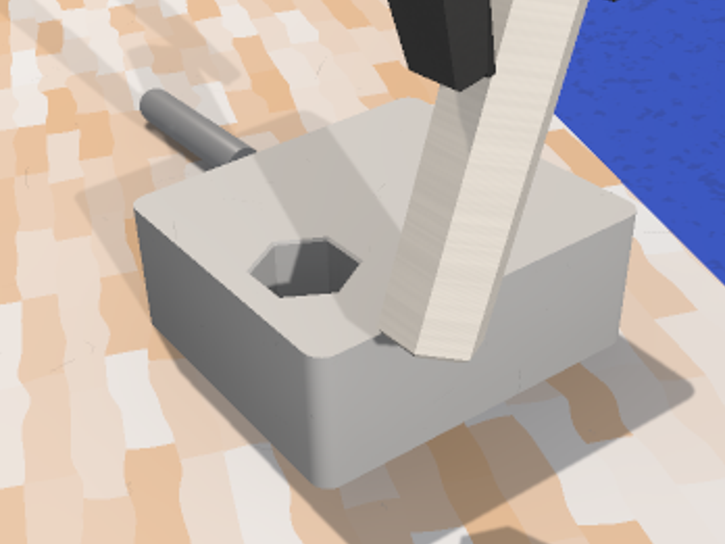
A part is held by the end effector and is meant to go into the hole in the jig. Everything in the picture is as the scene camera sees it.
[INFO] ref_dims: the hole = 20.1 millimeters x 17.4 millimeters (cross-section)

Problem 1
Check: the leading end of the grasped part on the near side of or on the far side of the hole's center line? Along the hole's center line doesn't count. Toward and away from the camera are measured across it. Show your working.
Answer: Leading end at [428, 340], hole at [304, 266]
Gap along the axis ≈ 2.1 mm
Pushed straight in, it lands at [428, 350]
Its miss has a component of 86.3 px to the near side
Scale that way ≈ 3.42 px/mm
Offset = 86.3 / 3.42 = 25.2 mm
So: near side

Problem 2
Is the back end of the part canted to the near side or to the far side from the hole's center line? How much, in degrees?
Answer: far side, 11°

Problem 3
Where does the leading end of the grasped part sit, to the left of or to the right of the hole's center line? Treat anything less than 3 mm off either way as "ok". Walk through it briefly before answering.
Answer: Leading end at [428, 340], hole at [304, 266]
Gap along the axis ≈ 2.1 mm
Pushed straight in, it lands at [428, 350]
Its miss has a component of 121.7 px right
Scale that way ≈ 5.9 px/mm
Offset = 121.7 / 5.9 = 20.6 mm
So: right

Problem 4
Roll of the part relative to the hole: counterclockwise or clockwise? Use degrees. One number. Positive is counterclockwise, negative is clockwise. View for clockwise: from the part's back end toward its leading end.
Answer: 2

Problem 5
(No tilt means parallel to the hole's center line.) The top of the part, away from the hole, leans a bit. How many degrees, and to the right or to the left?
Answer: 14° to the right

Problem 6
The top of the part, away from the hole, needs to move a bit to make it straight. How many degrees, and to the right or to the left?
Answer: 14° to the left
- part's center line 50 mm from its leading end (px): [517, 28]
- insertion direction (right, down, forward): [0.11, 0.81, 0.57]
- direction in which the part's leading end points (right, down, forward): [-0.15, 0.89, 0.43]
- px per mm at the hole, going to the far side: 3.1
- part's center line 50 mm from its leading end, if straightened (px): [435, 44]
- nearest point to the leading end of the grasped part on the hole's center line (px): [304, 256]
